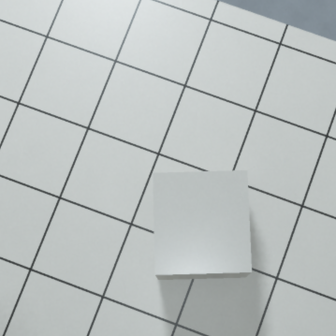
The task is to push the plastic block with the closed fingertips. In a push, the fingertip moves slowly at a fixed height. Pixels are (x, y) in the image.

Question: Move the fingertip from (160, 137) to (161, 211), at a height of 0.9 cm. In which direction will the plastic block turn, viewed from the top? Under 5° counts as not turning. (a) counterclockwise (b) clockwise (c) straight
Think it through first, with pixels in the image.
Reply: In the image, it goes mostly down.
The center of mass is at (201, 227).
The push's line passes left of the center of mass.
Pushing down, left of the center of mass, turns it counterclockwise.
Answer: a
